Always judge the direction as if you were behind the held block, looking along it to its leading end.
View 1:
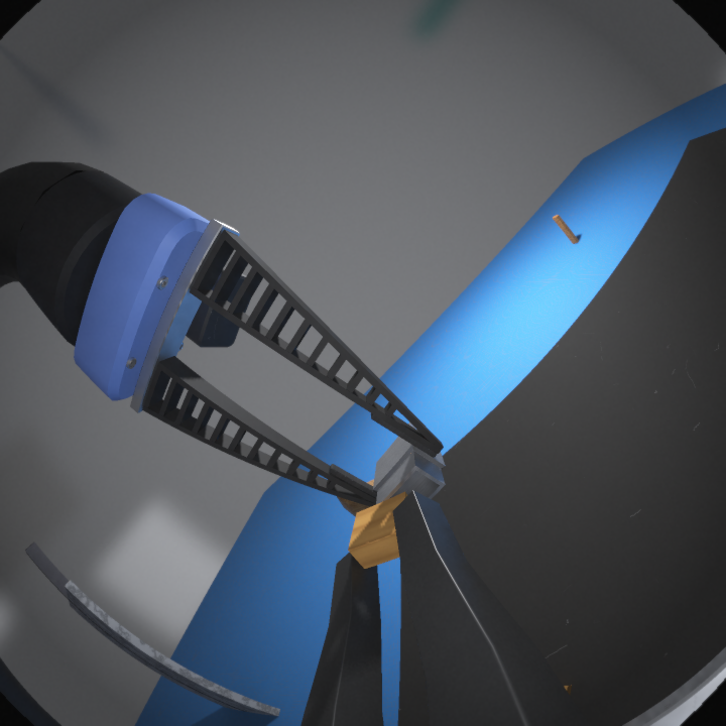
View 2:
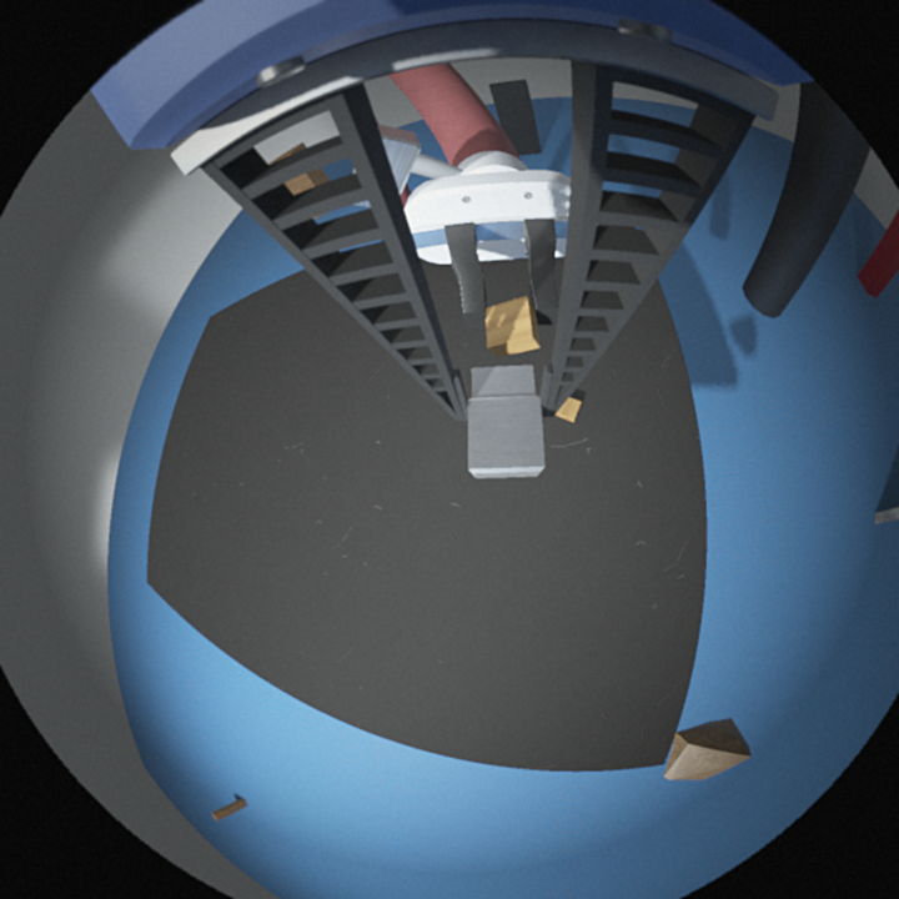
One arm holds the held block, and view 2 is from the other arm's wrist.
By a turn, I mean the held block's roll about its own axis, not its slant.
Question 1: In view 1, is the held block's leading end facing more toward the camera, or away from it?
away
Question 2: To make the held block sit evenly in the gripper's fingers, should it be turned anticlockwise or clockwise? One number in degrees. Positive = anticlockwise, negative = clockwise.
23
